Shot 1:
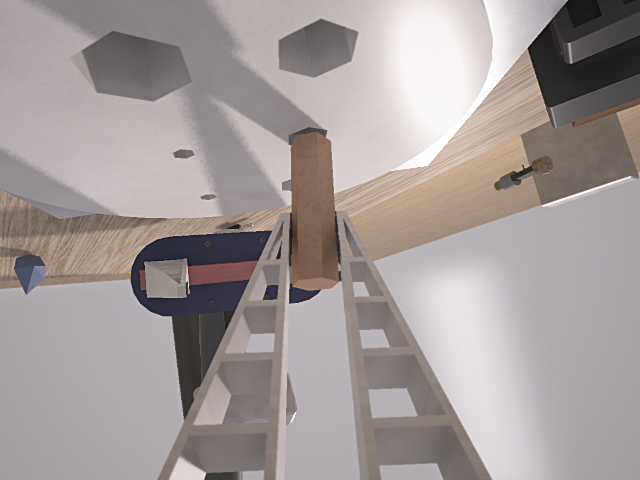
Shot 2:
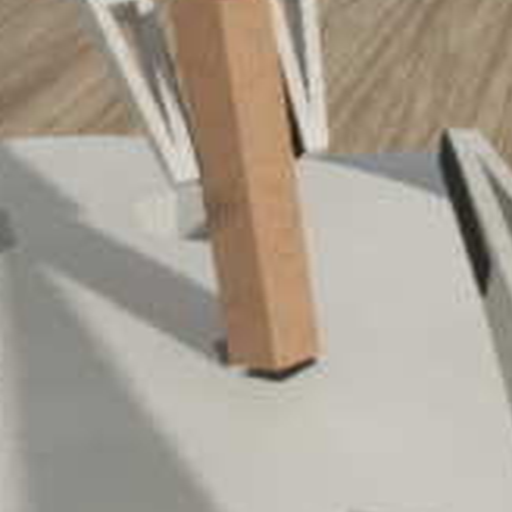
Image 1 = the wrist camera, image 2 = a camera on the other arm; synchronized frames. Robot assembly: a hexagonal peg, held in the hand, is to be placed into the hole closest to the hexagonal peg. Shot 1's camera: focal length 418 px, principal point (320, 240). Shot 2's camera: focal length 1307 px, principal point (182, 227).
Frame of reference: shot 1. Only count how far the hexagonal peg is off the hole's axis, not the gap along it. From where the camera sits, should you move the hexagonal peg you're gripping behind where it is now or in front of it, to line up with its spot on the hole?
In front
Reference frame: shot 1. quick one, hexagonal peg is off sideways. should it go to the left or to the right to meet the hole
to the left
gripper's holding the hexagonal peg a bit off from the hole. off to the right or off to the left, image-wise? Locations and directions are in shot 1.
to the right
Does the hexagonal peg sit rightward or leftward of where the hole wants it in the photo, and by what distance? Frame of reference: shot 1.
Rightward, 0.6 mm
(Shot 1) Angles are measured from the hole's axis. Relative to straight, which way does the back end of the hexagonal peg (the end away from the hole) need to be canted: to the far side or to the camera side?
Far side
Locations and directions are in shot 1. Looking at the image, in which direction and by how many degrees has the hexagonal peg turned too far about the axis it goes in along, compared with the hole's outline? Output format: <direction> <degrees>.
clockwise 14
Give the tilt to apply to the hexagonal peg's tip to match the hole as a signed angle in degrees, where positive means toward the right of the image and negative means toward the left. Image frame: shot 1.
-7°
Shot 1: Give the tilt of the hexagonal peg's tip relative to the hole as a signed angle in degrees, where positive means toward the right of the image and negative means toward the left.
+7°
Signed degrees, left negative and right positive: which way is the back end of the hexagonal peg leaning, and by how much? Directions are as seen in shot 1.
-7°
